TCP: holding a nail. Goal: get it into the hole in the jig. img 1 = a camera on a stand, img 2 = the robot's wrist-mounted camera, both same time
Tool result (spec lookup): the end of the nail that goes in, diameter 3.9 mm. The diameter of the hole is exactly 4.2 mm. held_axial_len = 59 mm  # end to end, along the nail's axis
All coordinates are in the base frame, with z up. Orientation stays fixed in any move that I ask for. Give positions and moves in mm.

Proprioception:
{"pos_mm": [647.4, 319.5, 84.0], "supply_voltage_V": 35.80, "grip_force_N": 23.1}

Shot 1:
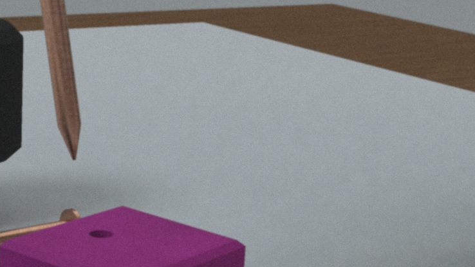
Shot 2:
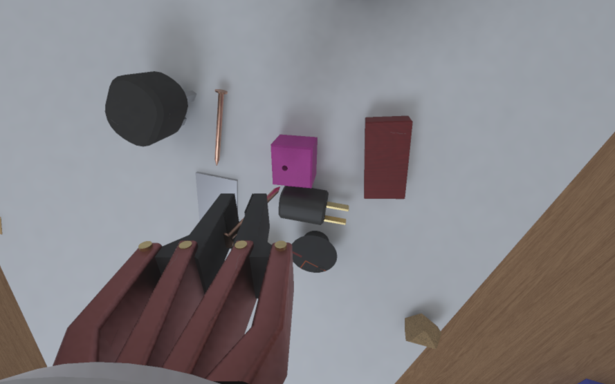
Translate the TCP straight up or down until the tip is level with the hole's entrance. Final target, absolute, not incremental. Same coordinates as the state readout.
[647.4, 319.5, 69.4]
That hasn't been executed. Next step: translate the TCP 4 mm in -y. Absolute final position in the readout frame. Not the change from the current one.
[647.4, 315.5, 84.0]
